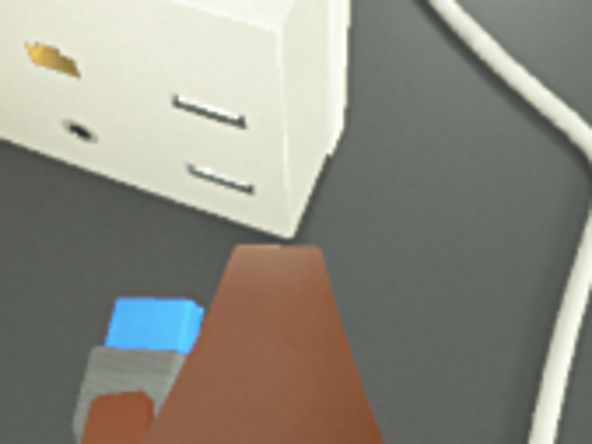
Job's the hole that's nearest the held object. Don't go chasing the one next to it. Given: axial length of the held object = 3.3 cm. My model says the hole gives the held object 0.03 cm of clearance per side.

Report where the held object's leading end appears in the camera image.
x=159, y=304
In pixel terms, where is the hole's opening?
x=206, y=110
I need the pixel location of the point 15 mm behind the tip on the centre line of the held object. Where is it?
x=142, y=376
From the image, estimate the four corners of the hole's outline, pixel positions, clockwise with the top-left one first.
x=166, y=91, x=245, y=115, x=246, y=130, x=170, y=106
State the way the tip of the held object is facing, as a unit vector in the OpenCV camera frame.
[0.16, -0.81, 0.56]
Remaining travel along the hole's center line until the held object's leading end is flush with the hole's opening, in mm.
42.0 mm
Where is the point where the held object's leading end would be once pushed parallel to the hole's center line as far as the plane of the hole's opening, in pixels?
x=240, y=127
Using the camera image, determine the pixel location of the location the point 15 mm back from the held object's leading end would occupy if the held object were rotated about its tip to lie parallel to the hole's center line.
x=128, y=373
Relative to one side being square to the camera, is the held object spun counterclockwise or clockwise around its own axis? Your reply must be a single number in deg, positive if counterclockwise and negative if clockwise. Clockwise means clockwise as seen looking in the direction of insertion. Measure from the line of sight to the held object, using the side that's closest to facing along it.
+34.4
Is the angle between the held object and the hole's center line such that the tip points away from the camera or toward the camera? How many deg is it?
away, 4.0°
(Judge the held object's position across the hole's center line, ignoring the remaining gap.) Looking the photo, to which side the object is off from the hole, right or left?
Right
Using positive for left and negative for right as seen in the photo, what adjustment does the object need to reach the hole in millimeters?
+7.9 mm
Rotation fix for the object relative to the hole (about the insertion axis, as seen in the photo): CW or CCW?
CW
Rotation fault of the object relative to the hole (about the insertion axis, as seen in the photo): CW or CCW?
CCW
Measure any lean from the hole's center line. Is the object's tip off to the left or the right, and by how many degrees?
The left, 10.1°
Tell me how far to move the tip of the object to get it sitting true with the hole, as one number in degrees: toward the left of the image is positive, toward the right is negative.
-10.1°
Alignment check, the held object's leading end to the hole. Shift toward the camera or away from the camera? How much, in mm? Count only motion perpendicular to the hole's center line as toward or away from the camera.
toward, 0.3 mm
